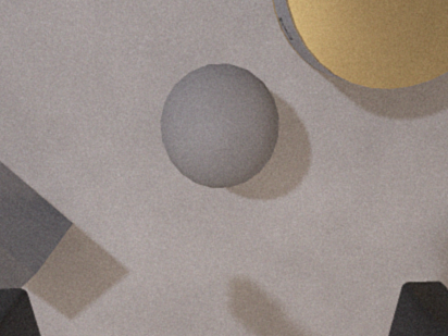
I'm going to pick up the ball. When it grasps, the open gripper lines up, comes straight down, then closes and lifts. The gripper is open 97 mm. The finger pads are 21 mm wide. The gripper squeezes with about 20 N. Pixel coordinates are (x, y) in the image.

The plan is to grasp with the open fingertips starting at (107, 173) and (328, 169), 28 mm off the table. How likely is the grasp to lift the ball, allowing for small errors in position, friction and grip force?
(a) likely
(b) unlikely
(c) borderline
a
